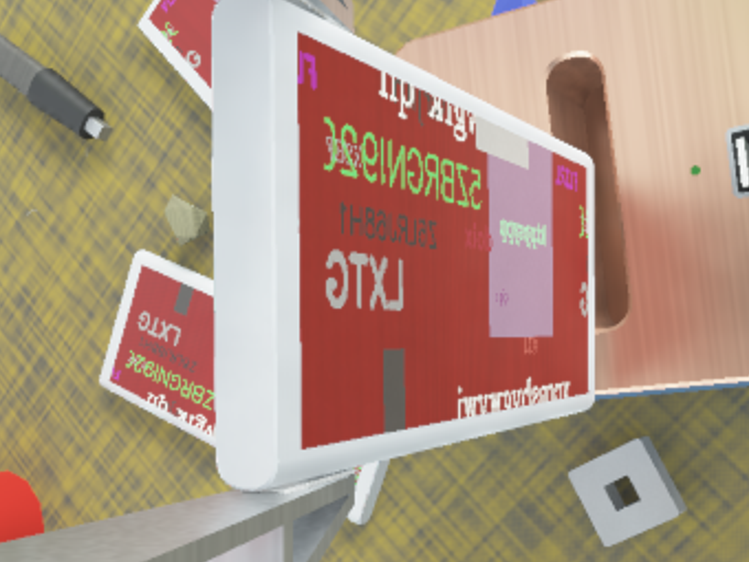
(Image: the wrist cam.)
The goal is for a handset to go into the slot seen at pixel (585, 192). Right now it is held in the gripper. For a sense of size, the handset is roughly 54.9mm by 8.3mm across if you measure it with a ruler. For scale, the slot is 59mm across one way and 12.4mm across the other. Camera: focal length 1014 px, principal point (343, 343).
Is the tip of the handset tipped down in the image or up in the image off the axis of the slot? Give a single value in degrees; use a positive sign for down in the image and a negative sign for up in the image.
0

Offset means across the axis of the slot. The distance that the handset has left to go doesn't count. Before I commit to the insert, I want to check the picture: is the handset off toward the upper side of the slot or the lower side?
It's off toward the lower side in the picture.

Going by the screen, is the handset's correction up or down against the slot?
The correction is up on the screen.

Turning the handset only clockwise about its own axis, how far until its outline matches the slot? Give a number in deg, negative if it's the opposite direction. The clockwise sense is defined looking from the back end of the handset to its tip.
-6

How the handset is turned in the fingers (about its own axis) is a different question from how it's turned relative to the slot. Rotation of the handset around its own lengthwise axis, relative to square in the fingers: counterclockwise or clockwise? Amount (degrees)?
0 degrees

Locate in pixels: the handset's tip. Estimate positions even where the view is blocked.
(575, 282)

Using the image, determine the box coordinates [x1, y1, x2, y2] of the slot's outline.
[542, 49, 631, 331]

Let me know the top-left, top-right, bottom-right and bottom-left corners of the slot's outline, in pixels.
(542, 64), (597, 49), (631, 324), (573, 331)

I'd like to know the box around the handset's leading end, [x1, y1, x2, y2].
[555, 152, 595, 410]

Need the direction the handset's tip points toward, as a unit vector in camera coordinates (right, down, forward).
[0.50, -0.01, 0.87]

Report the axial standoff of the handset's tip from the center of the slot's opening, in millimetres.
3

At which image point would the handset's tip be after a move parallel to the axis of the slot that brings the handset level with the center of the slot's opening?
(579, 282)

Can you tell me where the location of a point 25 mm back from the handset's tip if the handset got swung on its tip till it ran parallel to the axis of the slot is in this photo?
(536, 277)
